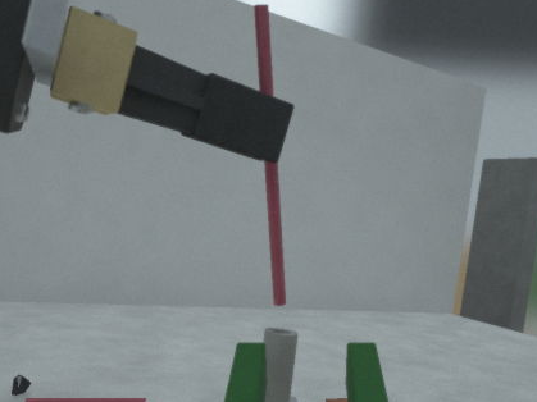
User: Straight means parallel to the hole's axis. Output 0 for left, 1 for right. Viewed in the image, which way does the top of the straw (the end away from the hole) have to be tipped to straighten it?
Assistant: 1
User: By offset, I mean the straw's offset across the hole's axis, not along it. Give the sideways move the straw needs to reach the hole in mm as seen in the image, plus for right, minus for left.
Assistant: +1.8 mm
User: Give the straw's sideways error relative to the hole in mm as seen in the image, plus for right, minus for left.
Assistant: -1.8 mm
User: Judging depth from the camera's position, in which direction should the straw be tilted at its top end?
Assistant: Away from the camera's position
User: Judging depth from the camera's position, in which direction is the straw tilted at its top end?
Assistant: Toward the camera's position
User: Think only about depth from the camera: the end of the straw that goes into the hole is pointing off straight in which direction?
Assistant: Away from the camera
